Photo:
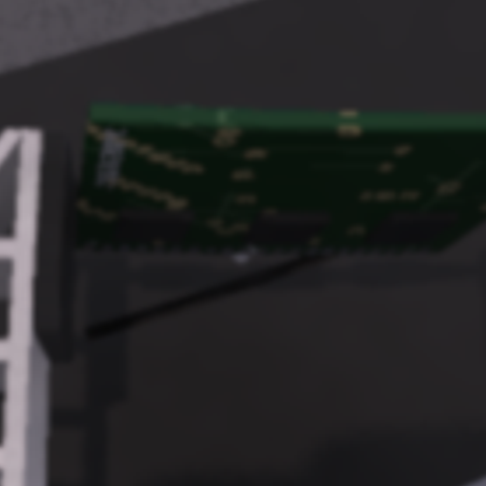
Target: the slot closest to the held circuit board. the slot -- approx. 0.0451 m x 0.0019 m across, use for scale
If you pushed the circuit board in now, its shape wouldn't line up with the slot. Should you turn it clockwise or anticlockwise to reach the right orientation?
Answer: Turn it anticlockwise.

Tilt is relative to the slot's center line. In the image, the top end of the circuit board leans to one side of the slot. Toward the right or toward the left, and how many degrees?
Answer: Toward the right, 6°

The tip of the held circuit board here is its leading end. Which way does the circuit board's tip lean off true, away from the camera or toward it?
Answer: Away

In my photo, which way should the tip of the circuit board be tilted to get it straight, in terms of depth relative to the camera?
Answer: Toward the camera

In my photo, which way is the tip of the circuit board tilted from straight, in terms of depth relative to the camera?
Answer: Away from the camera
